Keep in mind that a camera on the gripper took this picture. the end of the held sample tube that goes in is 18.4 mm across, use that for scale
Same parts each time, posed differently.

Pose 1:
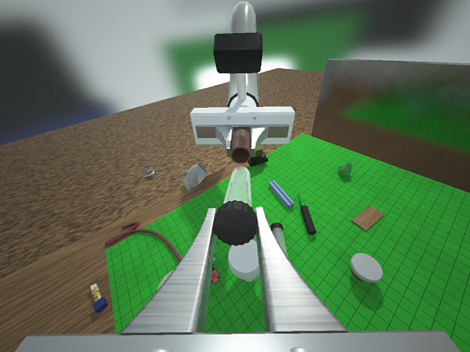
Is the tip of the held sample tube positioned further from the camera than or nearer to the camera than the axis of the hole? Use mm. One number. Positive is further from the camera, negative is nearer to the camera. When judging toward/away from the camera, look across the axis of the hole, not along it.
6
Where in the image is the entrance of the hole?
(240, 155)
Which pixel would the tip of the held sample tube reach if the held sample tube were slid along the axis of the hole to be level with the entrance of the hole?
(241, 160)
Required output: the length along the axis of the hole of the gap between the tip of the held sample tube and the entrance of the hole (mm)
26 mm

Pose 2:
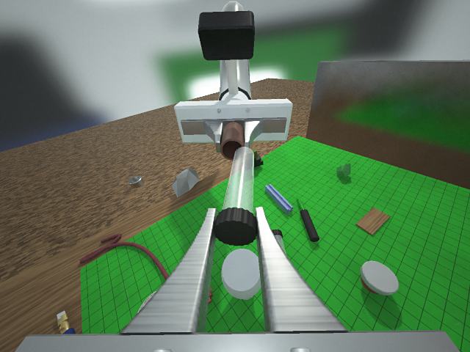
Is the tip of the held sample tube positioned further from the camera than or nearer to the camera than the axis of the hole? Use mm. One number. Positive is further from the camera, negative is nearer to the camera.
4
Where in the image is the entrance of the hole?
(232, 150)
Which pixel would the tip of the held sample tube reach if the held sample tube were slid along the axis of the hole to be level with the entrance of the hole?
(244, 154)
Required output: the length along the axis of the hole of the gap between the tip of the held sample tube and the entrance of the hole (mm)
2 mm

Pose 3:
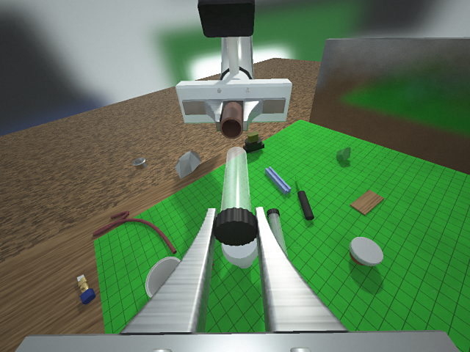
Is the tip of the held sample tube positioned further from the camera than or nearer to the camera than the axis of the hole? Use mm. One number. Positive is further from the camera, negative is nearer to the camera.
15
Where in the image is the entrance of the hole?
(231, 128)
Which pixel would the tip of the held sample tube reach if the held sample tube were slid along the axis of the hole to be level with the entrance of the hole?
(237, 142)
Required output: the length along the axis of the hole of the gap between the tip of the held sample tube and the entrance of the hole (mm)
23 mm

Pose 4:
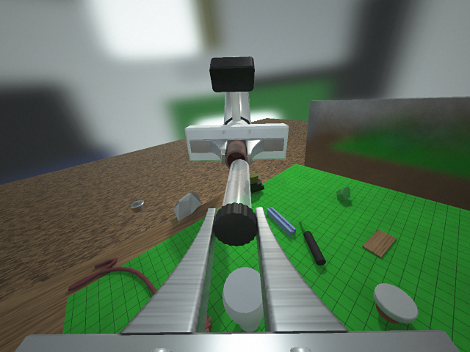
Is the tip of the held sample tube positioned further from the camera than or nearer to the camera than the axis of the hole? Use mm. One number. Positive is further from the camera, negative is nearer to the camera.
3
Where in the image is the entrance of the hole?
(236, 161)
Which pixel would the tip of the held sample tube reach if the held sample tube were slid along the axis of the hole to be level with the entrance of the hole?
(239, 164)
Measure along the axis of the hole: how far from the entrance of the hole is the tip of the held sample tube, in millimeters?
Hard to tell at this size: about 4 to 21 mm. A closer look would help.

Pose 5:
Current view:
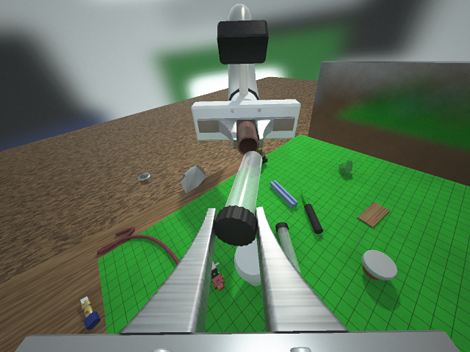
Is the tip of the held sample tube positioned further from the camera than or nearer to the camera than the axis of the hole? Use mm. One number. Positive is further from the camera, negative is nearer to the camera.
4
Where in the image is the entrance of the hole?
(248, 146)
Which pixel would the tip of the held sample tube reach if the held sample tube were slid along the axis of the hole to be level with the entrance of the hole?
(251, 149)
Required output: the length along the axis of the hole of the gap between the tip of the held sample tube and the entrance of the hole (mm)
20 mm

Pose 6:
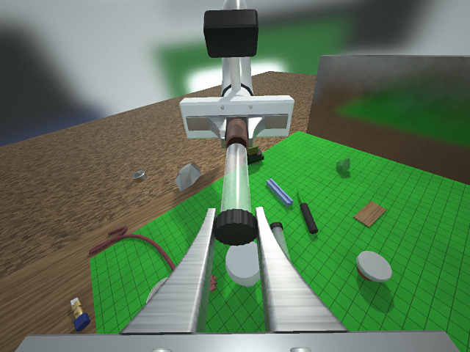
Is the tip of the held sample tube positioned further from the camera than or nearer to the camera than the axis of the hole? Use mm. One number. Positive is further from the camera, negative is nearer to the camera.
0
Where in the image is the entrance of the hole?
(236, 145)
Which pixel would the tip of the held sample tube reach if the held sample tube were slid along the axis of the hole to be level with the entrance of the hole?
(236, 145)
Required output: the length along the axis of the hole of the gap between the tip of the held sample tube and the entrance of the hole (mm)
11 mm

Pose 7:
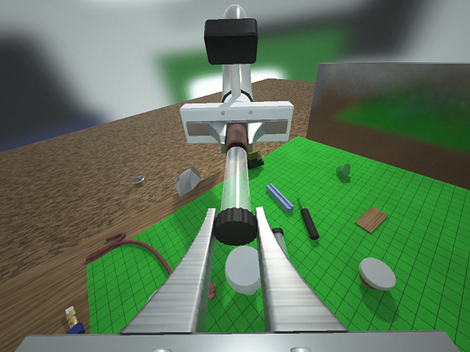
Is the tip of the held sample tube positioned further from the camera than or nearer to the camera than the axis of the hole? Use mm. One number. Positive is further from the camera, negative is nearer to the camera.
0
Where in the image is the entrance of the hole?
(236, 150)
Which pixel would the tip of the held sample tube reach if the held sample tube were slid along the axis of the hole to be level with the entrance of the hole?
(236, 150)
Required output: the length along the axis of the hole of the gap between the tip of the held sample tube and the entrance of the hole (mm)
8 mm
